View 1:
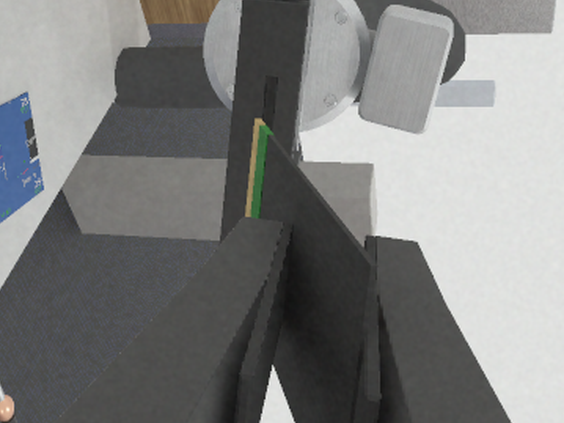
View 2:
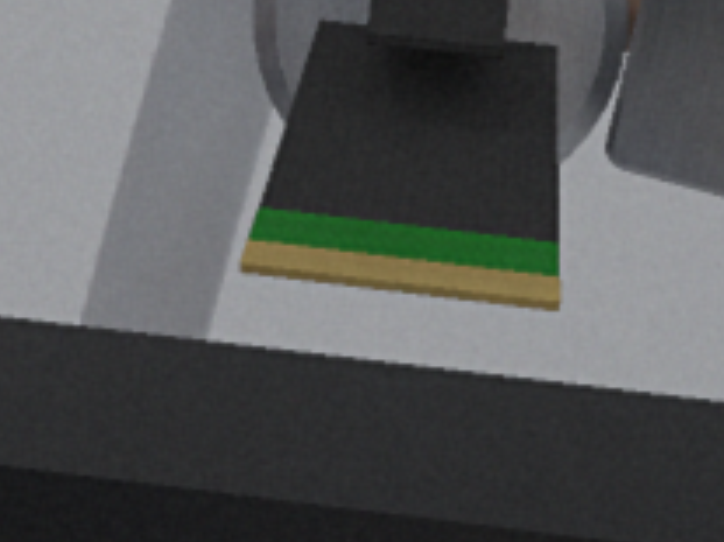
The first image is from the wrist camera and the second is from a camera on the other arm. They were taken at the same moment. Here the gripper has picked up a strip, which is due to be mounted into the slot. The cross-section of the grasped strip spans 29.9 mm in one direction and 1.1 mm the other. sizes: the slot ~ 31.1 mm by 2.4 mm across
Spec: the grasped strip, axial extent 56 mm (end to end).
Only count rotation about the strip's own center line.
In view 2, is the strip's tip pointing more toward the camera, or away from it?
Toward
